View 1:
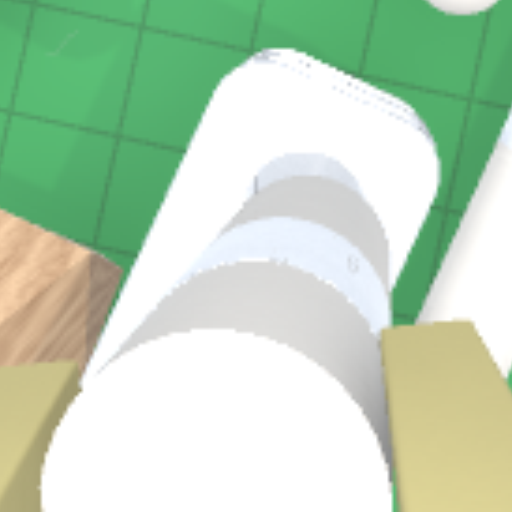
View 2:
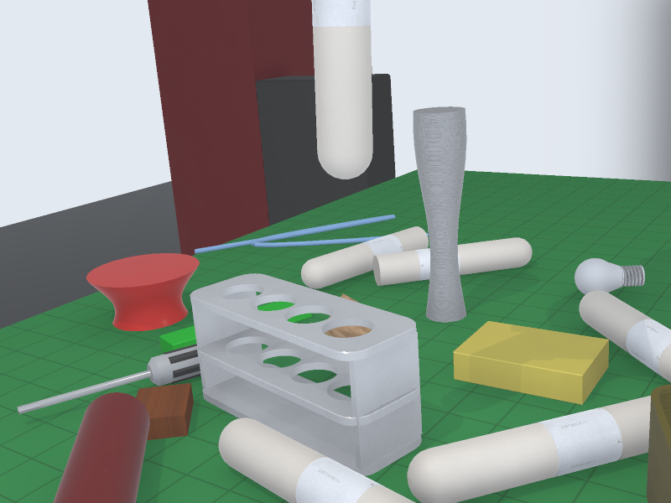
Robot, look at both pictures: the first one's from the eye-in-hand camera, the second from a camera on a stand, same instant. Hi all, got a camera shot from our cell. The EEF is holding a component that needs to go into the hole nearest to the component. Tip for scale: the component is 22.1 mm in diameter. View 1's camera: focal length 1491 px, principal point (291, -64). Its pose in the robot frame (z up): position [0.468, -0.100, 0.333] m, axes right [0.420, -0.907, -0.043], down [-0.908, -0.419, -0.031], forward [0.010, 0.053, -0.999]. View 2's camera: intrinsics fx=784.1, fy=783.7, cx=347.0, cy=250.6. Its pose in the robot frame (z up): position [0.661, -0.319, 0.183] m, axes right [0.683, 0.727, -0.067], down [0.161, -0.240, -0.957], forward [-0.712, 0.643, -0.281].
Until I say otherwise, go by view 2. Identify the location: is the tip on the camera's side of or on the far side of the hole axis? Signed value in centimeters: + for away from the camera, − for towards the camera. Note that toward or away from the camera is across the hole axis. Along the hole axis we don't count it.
-0.50

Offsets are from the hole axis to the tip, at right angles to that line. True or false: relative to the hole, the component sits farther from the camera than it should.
False

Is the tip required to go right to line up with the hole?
No

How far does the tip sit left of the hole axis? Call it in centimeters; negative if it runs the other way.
-0.35

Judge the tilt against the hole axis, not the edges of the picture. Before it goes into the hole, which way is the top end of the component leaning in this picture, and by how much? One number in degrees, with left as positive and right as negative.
-2°

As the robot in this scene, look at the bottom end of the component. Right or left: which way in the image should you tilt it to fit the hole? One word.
right
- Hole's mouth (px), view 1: (304, 212)
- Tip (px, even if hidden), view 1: (311, 247)
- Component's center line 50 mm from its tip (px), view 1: (287, 312)
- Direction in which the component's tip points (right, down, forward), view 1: [0.06, 0.07, 1.00]
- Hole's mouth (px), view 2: (347, 327)
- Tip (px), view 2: (345, 178)
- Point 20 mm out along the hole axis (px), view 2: (344, 283)
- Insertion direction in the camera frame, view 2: [0.07, 0.96, 0.28]
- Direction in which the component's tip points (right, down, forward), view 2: [0.03, 0.96, 0.28]
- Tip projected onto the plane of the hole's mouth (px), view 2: (356, 331)
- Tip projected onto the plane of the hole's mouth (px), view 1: (322, 184)
